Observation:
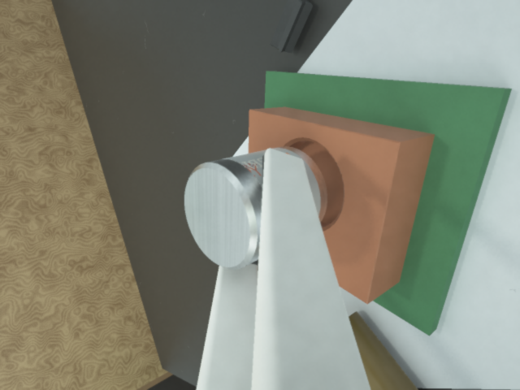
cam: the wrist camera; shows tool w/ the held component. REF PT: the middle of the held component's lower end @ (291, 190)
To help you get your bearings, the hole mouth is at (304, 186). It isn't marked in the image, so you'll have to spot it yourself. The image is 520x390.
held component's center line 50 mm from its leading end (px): (219, 216)
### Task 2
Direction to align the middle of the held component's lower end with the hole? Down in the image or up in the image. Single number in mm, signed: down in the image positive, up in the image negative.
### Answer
-0.3
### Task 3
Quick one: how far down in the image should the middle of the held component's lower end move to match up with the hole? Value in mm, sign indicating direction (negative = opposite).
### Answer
-0.3
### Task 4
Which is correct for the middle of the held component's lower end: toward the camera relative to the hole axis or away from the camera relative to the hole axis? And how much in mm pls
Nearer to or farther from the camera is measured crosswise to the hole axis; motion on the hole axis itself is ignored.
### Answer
toward, 1.2 mm
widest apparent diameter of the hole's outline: 90 px
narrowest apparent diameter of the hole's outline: 63 px
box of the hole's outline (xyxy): [275, 141, 341, 229]
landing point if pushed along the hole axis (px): (306, 186)
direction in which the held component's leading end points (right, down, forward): [0.69, -0.24, 0.68]
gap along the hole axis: 11.9 mm
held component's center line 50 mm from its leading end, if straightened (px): (211, 213)
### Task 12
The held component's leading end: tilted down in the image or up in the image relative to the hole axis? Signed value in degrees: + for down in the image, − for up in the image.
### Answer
-3
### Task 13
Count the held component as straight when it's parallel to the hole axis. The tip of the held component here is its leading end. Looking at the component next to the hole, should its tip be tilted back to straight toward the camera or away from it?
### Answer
Its tip should be tilted back toward the camera.
